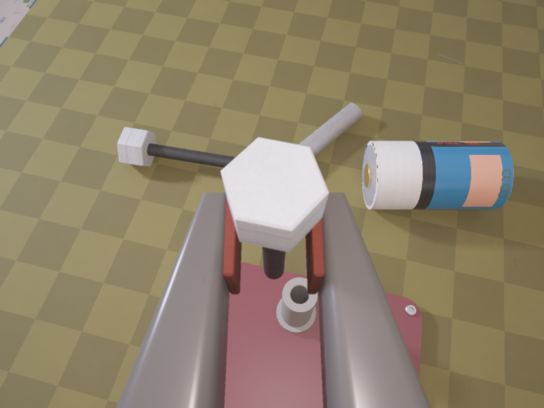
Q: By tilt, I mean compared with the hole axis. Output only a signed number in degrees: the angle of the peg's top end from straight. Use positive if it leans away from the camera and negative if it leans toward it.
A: -2
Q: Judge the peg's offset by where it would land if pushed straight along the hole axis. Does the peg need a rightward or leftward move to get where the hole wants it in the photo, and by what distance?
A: Rightward, 9.7 mm
